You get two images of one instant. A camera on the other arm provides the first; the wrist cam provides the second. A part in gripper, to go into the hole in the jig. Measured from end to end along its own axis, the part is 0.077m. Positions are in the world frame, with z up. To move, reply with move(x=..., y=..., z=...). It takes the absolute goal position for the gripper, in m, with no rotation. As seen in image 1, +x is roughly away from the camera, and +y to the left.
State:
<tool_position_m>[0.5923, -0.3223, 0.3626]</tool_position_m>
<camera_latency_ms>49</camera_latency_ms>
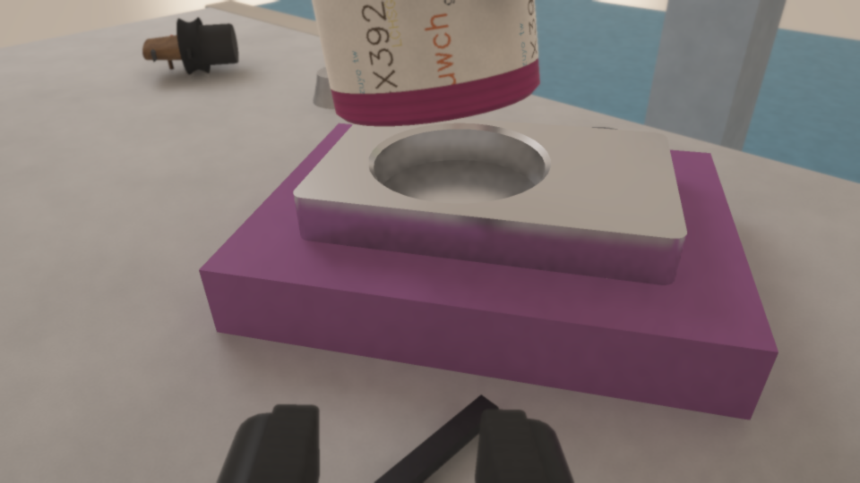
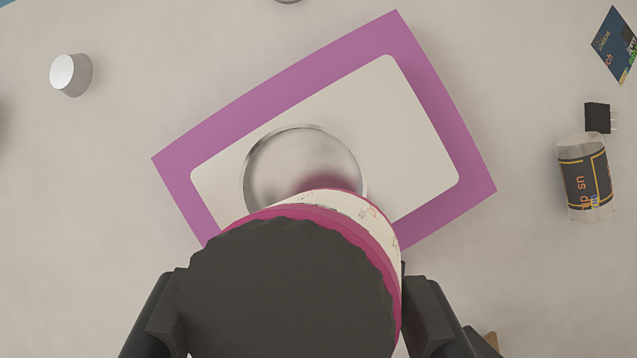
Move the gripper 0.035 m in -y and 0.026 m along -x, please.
move(x=0.5663, y=-0.3573, z=0.3626)

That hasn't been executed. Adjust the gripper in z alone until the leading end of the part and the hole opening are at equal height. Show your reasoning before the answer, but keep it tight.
Now at [0.5923, -0.3223, 0.3626]
Move by [0.0000, 0.0000, -0.0350]
x: 0.5923 + 0.0000 = 0.5923
y: -0.3223 + 0.0000 = -0.3223
z: 0.3626 - 0.0350 = 0.3276
So: move(x=0.5923, y=-0.3223, z=0.3276)
